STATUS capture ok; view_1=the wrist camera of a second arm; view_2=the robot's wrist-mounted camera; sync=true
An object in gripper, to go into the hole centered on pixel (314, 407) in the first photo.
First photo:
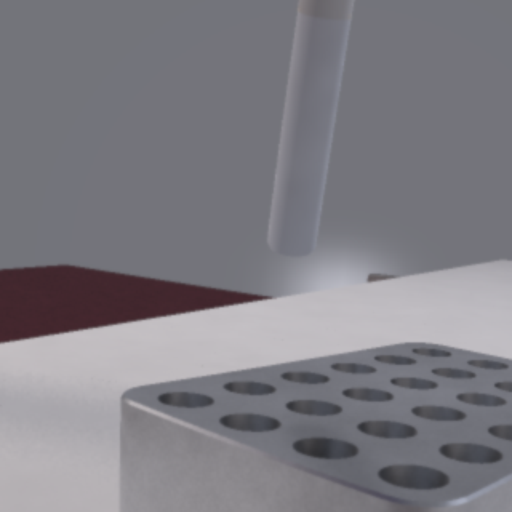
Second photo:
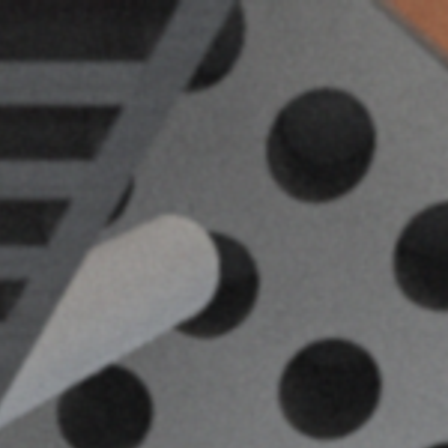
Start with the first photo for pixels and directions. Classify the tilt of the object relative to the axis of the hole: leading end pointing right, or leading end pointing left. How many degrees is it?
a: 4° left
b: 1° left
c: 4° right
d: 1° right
a
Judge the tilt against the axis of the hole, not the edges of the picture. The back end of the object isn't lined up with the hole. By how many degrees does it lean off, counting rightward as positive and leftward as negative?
+4°
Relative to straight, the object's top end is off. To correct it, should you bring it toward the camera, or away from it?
away
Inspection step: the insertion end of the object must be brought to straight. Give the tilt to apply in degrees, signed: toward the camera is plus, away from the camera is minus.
20°
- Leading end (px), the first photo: (290, 247)
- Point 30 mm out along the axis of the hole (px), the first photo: (324, 279)
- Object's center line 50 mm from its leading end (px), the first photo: (322, 26)
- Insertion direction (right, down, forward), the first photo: [-0.08, 0.99, 0.10]
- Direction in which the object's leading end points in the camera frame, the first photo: [-0.15, 0.89, 0.43]
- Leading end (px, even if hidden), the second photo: (176, 265)
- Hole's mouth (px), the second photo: (207, 286)
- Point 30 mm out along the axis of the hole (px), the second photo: (185, 330)
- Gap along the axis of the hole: 36.7 mm
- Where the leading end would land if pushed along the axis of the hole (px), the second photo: (204, 220)
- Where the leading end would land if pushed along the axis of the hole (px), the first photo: (279, 405)
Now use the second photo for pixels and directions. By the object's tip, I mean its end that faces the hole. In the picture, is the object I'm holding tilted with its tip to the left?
No
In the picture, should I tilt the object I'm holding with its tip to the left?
Yes
